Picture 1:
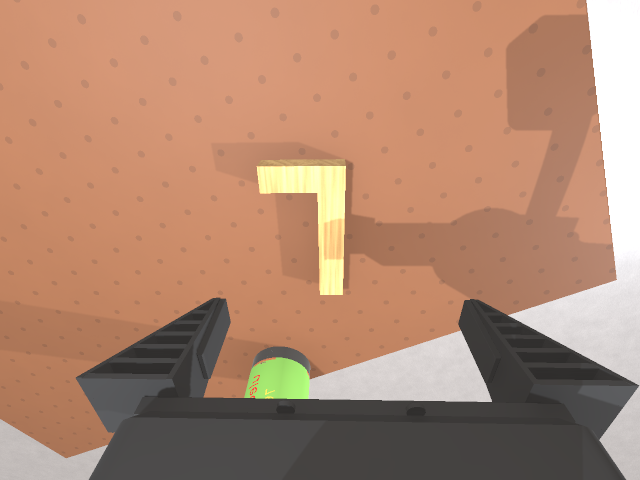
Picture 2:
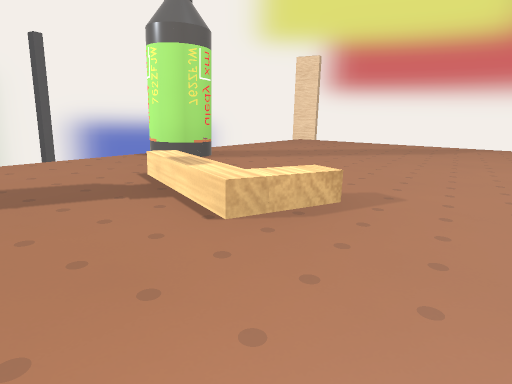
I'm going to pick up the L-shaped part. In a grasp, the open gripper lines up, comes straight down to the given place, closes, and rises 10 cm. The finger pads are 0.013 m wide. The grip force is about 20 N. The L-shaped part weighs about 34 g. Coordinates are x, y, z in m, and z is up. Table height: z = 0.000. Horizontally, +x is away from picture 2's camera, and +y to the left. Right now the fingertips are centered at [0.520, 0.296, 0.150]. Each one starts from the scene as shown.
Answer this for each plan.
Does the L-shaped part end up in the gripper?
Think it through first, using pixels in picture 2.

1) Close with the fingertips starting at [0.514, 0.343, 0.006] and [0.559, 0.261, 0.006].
Open fingertips: [110, 194] and [288, 180]
Their height above the table: 0.006 m
Way in: clear.
The fingers overlap it by 0.010 m from their tips.
Width at the pads: 0.021 m
Once gripped, the pads press on it head-on.
Weight: about 34 g
Center of mass: [218, 177], 0.016 m horizontally from the middle of where it's gripped
The pads can hold that.
Answer: Yes.

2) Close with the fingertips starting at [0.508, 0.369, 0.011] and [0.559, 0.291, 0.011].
Open fingertips: [40, 185] and [236, 171]
Their height above the table: 0.011 m
Way in: clear.
The fingers overlap it by 0.006 m from their tips.
Width at the pads: 0.020 m
Once gripped, the pads press on it head-on.
Weight: about 34 g
Center of mass: [218, 177], 0.009 m horizontally from the middle of where it's gripped
The pads can hold that.
Answer: Yes.

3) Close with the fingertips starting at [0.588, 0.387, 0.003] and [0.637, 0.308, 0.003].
Open fingertips: [90, 173] and [220, 166]
Their height above the table: 0.003 m
Way in: clear.
The fingers overlap it by 0.014 m from their tips.
Width at the pads: 0.020 m
Once gripped, the pads press on it head-on.
Weight: about 34 g
Center of mass: [218, 177], 0.073 m horizontally from the middle of where it's gripped
The pads can hold that.
Answer: Yes.

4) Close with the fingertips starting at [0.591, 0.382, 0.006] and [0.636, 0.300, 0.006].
Open fingertips: [100, 167] and [230, 162]
Their height above the table: 0.006 m
Way in: clear.
The fingers overlap it by 0.010 m from their tips.
Width at the pads: 0.020 m
Once gripped, the pads press on it head-on.
Weight: about 34 g
Center of mass: [218, 177], 0.072 m horizontally from the middle of where it's gripped
The pads can hold that.
Answer: Yes.

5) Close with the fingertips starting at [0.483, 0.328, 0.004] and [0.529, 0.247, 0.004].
Open fingertips: [115, 221] and [323, 196]
Their height above the table: 0.004 m
Way in: a finger hits the L-shaped part at [324, 171].
Answer: No.

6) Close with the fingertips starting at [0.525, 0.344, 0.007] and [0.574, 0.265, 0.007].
Open fingertips: [117, 187] and [279, 174]
Their height above the table: 0.007 m
Way in: clear.
The fingers overlap it by 0.009 m from their tips.
Width at the pads: 0.020 m
Once gripped, the pads press on it head-on.
Weight: about 34 g
Center of mass: [218, 177], 0.008 m horizontally from the middle of where it's gripped
The pads can hold that.
Answer: Yes.
